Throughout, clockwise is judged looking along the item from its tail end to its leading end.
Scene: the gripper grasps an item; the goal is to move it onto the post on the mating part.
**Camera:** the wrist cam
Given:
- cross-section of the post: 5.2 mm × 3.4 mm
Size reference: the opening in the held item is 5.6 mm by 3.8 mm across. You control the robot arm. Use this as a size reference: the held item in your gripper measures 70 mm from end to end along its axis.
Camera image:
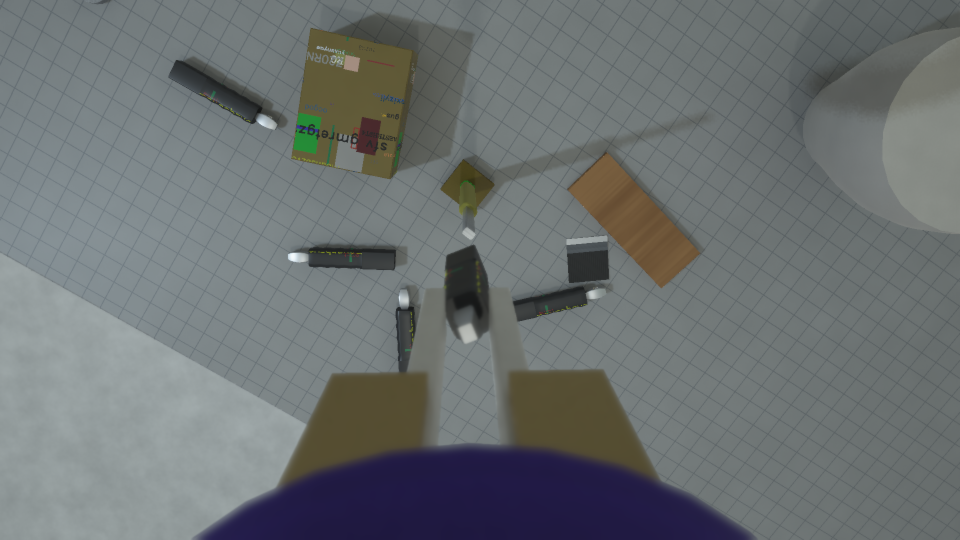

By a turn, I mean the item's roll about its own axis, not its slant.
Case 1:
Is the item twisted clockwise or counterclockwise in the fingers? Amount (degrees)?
Counterclockwise, 21°
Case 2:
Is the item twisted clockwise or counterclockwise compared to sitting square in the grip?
Counterclockwise
